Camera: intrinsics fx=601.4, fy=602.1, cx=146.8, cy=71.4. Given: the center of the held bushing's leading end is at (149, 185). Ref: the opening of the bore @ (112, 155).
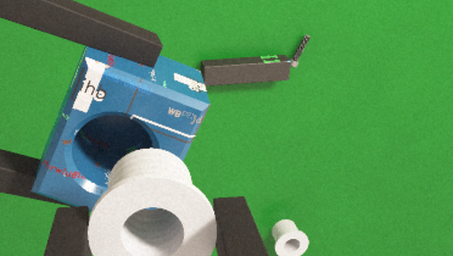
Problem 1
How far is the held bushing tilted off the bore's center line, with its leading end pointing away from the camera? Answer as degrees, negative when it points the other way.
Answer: 0.0
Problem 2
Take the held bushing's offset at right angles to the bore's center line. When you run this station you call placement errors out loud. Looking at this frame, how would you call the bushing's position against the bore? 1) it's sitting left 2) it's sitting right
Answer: 2
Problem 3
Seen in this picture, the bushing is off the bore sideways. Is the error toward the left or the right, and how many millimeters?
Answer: Toward the right, 10.6 mm
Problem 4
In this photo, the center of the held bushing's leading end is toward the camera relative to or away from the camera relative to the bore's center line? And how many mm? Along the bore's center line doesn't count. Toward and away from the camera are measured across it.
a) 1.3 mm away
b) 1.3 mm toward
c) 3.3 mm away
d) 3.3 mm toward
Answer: b
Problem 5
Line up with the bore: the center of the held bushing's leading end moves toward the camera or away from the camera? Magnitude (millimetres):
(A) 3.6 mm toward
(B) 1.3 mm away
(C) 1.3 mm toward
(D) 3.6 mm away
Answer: B
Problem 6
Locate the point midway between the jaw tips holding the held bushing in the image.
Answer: (152, 222)
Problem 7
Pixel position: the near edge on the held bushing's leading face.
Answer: (150, 148)
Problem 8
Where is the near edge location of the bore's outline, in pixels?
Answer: (112, 117)
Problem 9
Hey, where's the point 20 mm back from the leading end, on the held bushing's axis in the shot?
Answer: (152, 230)
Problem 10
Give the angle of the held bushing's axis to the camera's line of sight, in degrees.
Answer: 31.0 degrees
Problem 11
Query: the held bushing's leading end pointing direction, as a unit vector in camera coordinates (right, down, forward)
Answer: [-0.03, -0.35, 0.94]
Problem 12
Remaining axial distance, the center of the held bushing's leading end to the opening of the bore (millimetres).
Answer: 19.2 mm
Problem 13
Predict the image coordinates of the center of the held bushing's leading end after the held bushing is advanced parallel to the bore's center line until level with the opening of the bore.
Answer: (148, 151)
